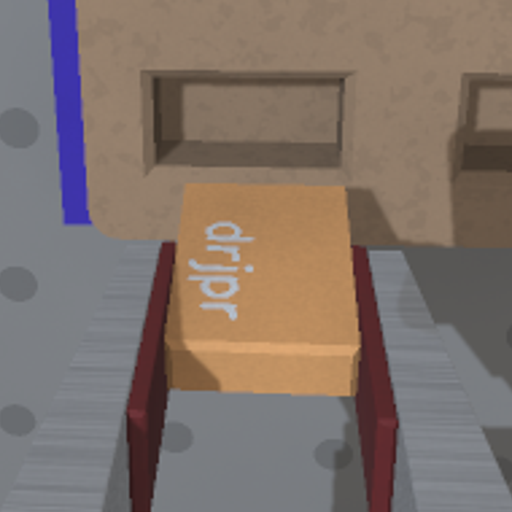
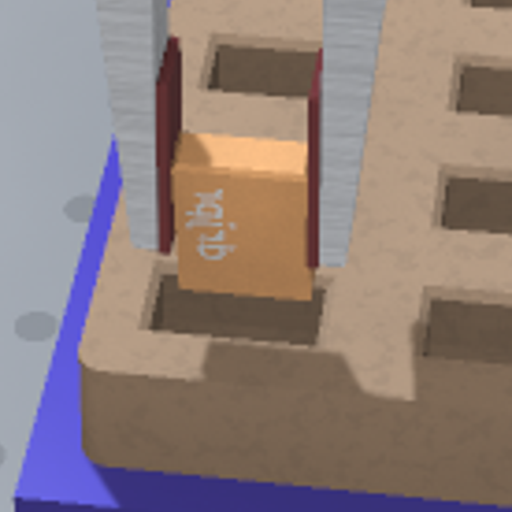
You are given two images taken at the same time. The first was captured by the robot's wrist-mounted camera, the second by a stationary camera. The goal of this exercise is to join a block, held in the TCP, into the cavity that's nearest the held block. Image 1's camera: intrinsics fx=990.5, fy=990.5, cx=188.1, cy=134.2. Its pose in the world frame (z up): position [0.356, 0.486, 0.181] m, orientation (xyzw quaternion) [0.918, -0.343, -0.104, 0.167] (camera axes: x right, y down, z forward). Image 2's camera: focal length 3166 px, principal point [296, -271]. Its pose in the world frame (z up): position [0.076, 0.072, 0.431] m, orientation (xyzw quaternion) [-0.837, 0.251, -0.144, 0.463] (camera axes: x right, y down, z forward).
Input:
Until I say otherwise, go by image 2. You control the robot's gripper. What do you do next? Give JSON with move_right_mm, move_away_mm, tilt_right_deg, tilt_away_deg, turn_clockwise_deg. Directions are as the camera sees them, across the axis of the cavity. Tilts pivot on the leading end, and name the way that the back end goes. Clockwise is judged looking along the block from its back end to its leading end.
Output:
{"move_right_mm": -1.9, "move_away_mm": 7.8, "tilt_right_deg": 2, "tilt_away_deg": 10, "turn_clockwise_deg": 0}

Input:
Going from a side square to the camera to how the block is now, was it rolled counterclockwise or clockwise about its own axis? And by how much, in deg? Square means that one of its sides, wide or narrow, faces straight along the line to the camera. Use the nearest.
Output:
9.9° clockwise

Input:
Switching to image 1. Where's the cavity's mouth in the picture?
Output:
[247, 127]

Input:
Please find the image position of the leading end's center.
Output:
[264, 204]

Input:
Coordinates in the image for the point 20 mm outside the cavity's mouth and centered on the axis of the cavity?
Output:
[244, 178]

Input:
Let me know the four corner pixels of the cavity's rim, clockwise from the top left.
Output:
[151, 80], [345, 82], [341, 173], [153, 169]

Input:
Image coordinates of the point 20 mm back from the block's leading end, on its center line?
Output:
[262, 292]

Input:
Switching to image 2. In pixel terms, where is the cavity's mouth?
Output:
[238, 302]

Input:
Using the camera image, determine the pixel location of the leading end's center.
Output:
[248, 278]

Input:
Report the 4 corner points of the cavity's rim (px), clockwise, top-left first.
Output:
[162, 266], [326, 281], [316, 340], [148, 324]

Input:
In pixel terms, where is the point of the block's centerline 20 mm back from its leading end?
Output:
[245, 208]

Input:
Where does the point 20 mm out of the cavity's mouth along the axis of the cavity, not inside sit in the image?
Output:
[238, 219]

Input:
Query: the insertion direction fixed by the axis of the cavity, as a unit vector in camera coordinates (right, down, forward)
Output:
[-0.01, 0.85, 0.53]

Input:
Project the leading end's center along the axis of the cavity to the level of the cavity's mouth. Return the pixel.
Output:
[248, 332]

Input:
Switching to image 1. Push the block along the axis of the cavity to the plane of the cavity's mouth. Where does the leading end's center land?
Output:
[264, 169]

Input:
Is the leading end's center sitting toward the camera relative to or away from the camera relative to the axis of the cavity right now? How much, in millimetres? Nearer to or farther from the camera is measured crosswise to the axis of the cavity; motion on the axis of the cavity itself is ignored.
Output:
7.4 mm away
